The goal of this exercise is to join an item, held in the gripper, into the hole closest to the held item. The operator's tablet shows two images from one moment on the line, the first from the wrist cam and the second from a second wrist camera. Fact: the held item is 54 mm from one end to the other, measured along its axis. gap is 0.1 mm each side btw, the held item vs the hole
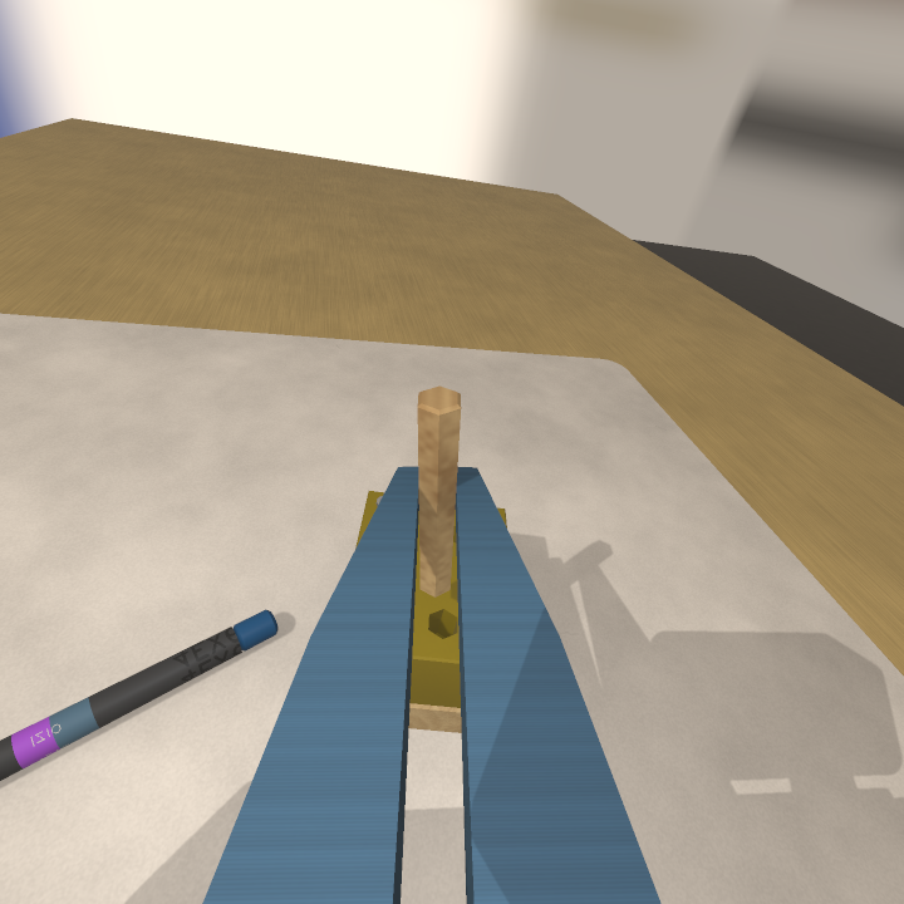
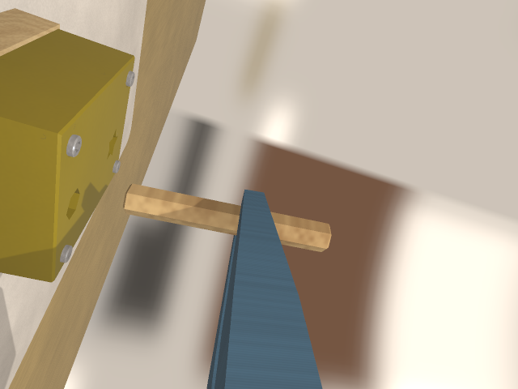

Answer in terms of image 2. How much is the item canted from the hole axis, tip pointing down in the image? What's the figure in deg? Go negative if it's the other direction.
3
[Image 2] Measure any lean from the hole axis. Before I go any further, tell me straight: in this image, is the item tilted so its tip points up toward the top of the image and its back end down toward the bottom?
No
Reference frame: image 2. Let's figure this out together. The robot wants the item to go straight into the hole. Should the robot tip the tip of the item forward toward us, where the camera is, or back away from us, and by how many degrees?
Forward toward us, 8 degrees.
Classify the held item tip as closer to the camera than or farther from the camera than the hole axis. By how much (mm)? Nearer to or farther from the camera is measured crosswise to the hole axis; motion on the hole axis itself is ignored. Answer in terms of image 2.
closer, 0.5 mm
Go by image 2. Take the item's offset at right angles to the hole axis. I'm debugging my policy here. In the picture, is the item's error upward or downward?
Upward
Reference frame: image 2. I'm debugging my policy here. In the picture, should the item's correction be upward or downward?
Downward
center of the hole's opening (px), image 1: (443, 623)
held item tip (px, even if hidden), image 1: (435, 583)
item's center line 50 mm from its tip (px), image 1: (439, 417)
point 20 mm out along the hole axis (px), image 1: (457, 573)
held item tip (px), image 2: (127, 198)
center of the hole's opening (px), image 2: (73, 204)
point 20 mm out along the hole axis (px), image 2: (153, 224)
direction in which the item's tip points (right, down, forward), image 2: [-0.97, -0.20, -0.10]
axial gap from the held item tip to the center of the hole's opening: 12.0 mm
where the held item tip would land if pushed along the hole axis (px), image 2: (78, 185)
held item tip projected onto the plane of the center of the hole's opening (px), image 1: (428, 612)
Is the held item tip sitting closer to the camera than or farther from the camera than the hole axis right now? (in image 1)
farther
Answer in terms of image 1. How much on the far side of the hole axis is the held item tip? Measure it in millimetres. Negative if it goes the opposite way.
2.0
